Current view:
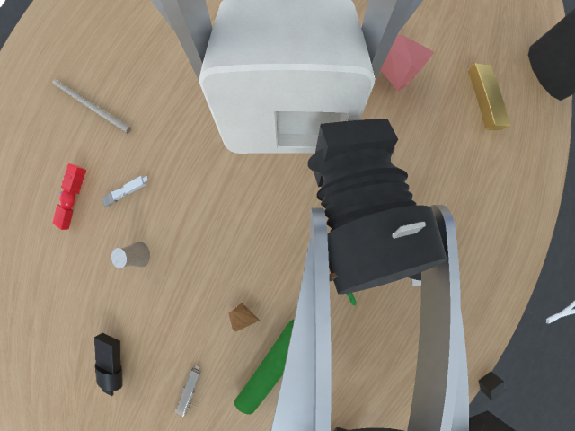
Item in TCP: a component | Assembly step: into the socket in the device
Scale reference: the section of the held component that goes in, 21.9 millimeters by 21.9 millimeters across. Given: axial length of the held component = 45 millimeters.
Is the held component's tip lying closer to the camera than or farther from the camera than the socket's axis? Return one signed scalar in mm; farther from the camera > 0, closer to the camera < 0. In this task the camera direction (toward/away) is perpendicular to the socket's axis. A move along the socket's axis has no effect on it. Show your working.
Leading end at (347, 142), socket at (309, 131)
Gap along the axis ≈ 5.2 mm
Pushed straight in, it lands at (345, 128)
Its miss has a component of 0.9 px closer to the camera
Scale that way ≈ 1.59 px/mm
Offset = 0.9 / 1.59 = 0.6 mm
Answer: -0.6

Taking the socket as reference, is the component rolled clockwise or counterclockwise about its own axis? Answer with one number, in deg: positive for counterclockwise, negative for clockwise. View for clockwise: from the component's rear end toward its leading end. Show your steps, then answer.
Across its leading end, its midline runs from (316, 145) to (375, 139)
Matched to the socket, that would run from (316, 146) to (375, 138)
So it's rolled about 2° clockwise
Answer: -2

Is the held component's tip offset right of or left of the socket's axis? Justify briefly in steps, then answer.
Leading end at (347, 142), socket at (309, 131)
Gap along the axis ≈ 5.2 mm
Pushed straight in, it lands at (345, 128)
Its miss has a component of 36.2 px right
Scale that way ≈ 2.98 px/mm
Offset = 36.2 / 2.98 = 12.1 mm
Answer: Right

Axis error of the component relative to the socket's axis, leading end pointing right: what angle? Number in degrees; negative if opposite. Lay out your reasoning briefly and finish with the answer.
Leading end at (347, 142)
30 mm back along its center line: (378, 226)
If it were straight, that would be at (354, 233)
The difference has a component of 23.1 px right
At about 3.45 px/mm, that's 23.1 / 3.45 = 6.7 mm
Its rear end leans asin(6.7 / 30) = 13° that way, so its leading end points left
Answer: -13

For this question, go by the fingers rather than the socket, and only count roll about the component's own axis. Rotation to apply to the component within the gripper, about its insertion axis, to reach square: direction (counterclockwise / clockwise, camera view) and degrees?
counterclockwise, 3°

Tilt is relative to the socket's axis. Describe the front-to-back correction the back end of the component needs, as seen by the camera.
Leaning away from the camera

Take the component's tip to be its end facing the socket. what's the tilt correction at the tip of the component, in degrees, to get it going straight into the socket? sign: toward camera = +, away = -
+6°

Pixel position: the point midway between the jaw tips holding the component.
(379, 207)

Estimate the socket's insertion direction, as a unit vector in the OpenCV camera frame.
[0.00, -0.97, 0.26]

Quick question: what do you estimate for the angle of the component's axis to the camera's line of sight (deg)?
56

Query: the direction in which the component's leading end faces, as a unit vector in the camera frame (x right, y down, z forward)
[-0.20, -0.90, 0.39]

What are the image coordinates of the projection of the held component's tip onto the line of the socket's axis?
(310, 145)
